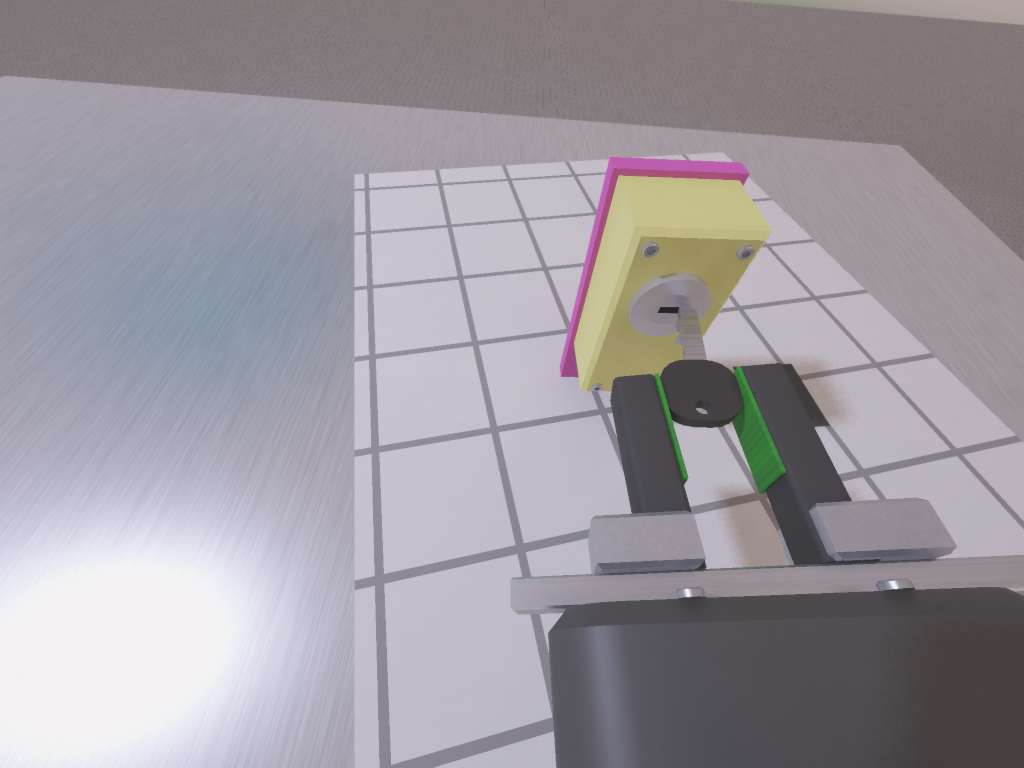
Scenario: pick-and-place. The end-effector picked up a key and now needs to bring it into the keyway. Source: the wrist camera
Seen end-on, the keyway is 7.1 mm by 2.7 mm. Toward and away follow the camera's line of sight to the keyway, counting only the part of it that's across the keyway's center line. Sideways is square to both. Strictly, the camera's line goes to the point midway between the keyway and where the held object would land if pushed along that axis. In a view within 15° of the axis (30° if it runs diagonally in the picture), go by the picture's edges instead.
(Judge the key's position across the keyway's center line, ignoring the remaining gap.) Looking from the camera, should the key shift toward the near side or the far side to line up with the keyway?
Far side
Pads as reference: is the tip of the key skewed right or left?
right
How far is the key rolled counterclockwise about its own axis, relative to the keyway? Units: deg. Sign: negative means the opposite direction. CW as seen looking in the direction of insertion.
+10
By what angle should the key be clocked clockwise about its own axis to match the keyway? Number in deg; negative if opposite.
+10
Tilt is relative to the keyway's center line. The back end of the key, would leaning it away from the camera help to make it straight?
Yes
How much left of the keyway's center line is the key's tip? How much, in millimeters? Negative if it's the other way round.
-3.7
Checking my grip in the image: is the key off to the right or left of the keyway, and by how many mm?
Right, 3.7 mm
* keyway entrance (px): (669, 310)
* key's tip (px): (682, 307)
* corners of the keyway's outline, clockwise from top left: (660, 306), (682, 307), (678, 313), (657, 312)
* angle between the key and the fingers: 8°
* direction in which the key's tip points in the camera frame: [0.11, -0.81, 0.58]
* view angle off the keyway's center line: 49°
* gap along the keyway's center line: 1.5 mm
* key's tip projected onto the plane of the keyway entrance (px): (681, 303)
